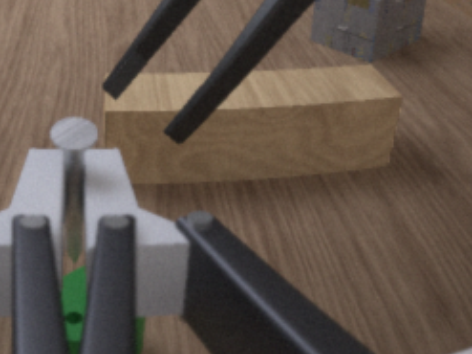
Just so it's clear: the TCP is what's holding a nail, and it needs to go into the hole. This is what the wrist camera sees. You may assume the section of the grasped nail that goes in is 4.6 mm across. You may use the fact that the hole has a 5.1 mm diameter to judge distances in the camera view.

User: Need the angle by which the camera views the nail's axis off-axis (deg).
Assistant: 33°

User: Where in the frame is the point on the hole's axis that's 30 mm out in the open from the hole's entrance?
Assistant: [74, 243]

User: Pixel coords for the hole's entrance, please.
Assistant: [73, 317]

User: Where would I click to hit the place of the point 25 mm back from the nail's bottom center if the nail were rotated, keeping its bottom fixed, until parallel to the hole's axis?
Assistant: [74, 190]

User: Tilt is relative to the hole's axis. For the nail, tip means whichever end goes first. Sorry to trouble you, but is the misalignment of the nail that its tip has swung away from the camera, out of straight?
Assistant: Yes

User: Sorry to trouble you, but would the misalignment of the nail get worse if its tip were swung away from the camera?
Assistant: Yes

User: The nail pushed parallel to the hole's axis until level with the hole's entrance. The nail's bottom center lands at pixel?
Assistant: [73, 316]

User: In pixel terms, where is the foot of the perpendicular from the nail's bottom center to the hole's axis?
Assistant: [74, 264]

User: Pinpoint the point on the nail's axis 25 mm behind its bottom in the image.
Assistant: [74, 207]

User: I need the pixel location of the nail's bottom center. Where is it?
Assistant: [74, 262]
